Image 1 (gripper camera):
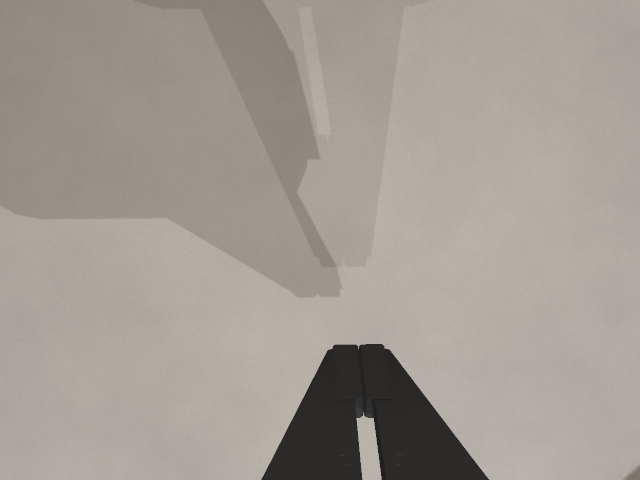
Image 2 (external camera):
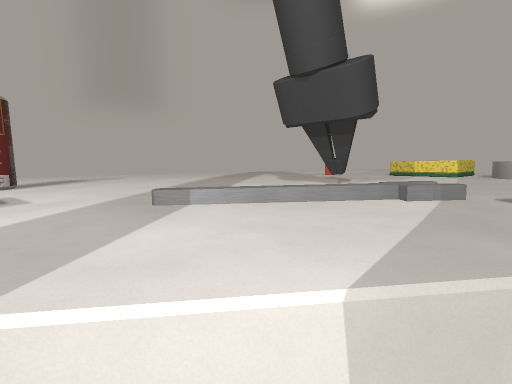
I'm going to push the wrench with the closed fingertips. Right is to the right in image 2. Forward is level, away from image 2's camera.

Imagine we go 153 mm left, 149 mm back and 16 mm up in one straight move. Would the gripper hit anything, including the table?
No
